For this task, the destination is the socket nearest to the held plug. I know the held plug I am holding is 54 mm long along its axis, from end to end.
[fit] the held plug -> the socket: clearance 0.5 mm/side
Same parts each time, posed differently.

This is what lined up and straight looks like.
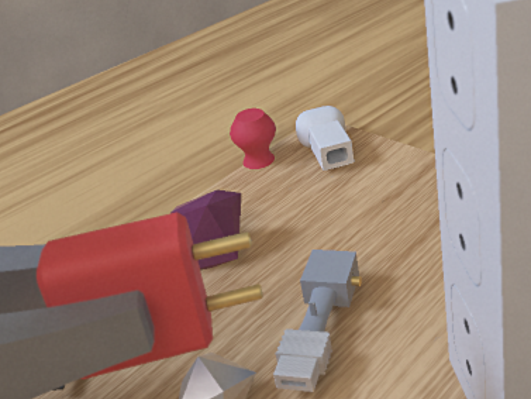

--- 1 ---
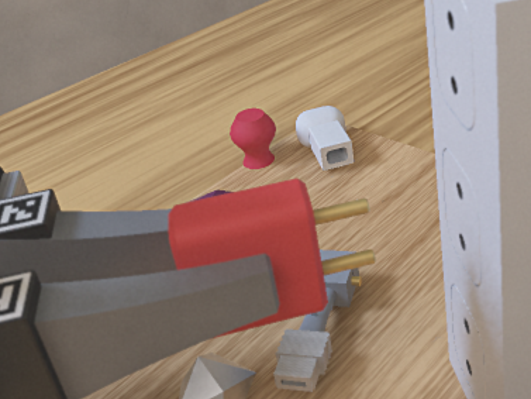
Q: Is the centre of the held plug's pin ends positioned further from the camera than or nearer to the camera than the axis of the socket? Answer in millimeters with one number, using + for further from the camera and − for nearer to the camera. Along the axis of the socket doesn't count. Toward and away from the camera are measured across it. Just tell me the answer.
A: -1.7
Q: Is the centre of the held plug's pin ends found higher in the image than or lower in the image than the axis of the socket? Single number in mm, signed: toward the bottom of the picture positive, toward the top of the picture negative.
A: -2.0
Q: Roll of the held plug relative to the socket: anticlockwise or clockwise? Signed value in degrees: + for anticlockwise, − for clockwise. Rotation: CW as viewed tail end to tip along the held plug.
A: -2
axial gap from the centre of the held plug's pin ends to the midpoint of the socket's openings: 27.7 mm

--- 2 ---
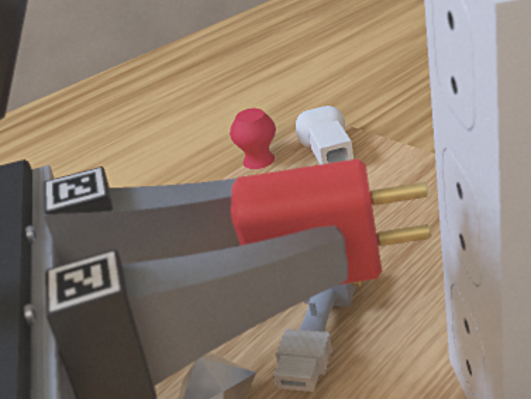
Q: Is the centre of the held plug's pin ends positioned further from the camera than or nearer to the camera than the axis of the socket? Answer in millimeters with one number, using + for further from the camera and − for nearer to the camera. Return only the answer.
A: -3.2
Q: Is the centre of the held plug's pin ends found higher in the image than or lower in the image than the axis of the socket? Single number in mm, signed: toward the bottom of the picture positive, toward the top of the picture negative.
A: -3.9
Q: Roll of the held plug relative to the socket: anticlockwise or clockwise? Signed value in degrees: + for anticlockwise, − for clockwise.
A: -13
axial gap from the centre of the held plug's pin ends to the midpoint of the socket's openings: 9.8 mm

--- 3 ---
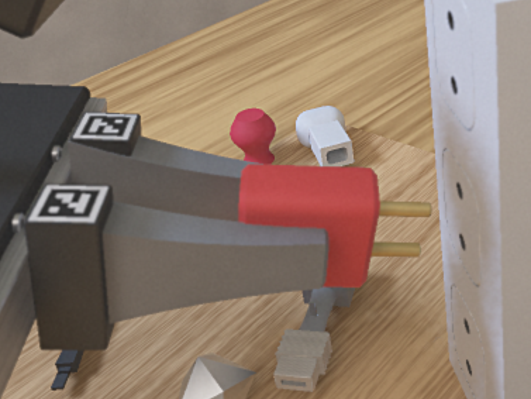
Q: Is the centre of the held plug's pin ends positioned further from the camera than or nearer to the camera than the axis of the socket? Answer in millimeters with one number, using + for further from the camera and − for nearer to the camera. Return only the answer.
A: 1.3
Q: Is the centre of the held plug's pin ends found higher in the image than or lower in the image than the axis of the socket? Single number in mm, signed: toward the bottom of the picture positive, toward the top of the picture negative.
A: 1.4
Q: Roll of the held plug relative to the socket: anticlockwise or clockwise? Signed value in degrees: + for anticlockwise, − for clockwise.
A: -15
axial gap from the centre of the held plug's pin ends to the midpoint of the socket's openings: 11.4 mm

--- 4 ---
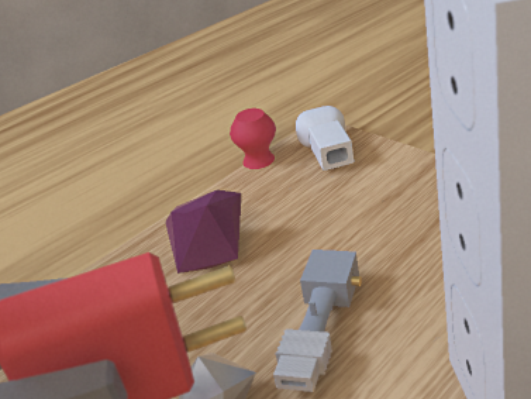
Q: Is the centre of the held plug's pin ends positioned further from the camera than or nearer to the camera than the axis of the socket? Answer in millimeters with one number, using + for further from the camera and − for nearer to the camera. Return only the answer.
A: -16.5
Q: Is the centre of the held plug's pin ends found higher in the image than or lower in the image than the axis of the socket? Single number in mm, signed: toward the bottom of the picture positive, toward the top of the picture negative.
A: 7.5
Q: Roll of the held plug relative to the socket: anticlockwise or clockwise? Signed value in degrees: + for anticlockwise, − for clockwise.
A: -7
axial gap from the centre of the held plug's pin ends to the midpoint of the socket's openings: 67.5 mm

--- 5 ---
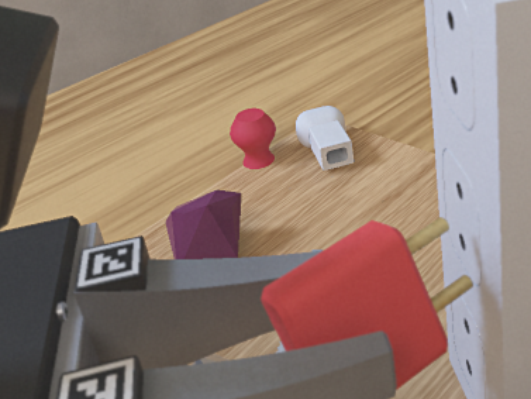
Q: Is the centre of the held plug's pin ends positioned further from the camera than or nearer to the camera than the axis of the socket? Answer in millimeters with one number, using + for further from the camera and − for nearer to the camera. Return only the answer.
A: -7.7
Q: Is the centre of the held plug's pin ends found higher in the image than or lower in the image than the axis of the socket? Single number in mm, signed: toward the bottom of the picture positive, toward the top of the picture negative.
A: 9.5
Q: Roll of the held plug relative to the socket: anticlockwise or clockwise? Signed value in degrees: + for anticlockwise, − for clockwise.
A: 20
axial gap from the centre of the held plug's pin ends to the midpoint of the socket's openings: 5.7 mm

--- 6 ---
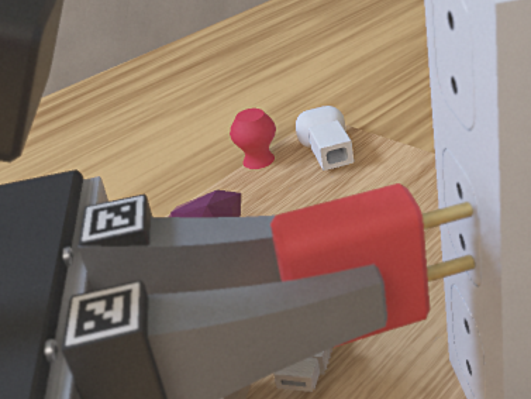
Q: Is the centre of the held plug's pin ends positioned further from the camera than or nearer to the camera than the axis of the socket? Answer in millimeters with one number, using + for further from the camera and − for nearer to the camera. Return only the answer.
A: -10.8
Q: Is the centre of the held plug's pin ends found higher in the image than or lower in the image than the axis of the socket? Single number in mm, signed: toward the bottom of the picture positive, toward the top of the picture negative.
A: 5.9
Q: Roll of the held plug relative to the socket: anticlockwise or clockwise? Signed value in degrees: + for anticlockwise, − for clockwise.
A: -1
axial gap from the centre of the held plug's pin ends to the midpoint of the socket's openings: 1.1 mm

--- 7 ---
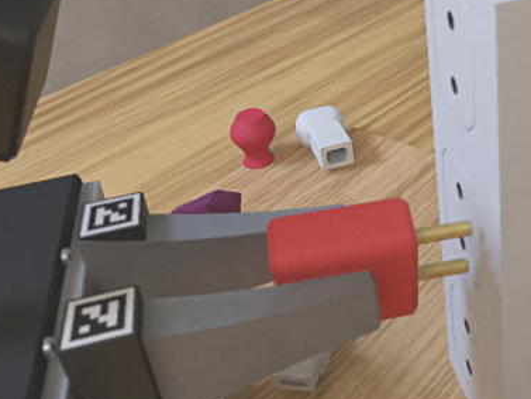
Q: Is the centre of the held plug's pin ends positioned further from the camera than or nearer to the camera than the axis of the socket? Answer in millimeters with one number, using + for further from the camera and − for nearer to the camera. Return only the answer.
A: -10.9
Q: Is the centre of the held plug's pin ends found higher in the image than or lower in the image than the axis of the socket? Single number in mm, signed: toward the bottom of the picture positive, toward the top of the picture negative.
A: 8.8
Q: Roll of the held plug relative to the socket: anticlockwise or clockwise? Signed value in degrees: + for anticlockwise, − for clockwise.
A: -18
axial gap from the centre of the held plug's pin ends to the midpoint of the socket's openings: 2.8 mm
